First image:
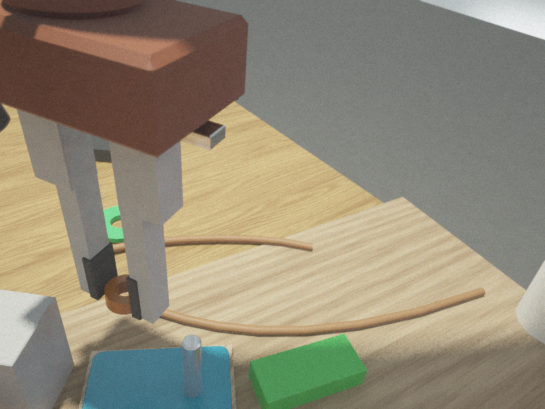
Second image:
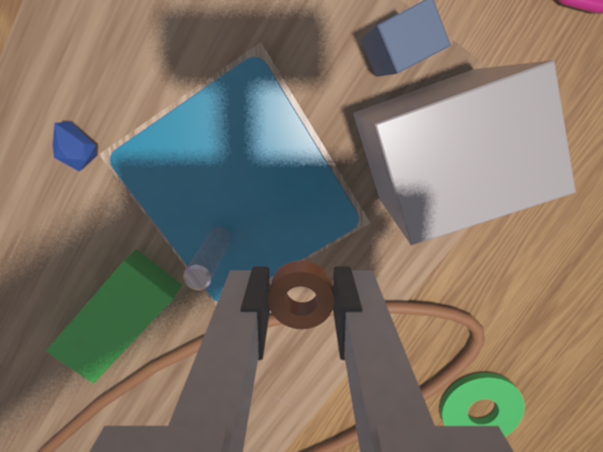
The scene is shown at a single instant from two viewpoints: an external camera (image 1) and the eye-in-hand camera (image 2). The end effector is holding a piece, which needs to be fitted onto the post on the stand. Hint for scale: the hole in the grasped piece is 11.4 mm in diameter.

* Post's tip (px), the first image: (191, 341)
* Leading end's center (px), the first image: (126, 299)
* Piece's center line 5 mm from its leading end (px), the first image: (126, 293)
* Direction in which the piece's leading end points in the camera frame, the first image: [-0.14, 0.81, 0.56]
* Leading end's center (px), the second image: (301, 288)
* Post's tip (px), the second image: (196, 278)
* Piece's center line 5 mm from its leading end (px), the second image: (301, 295)
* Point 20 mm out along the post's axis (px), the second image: (182, 303)
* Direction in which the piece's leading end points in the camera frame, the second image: [0.03, -0.36, 0.93]
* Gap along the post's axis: 13.9 mm
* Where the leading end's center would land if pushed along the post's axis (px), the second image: (302, 272)
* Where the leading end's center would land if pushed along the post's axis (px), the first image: (128, 315)
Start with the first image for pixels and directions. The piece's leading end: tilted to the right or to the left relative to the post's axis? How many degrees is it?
Left, 3.2°
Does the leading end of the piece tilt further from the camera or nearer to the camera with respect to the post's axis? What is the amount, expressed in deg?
Nearer, 1.3°
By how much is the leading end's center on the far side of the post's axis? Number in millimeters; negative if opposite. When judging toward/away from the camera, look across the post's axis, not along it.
24.4
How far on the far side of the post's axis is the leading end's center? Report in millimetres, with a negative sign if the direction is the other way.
24.4
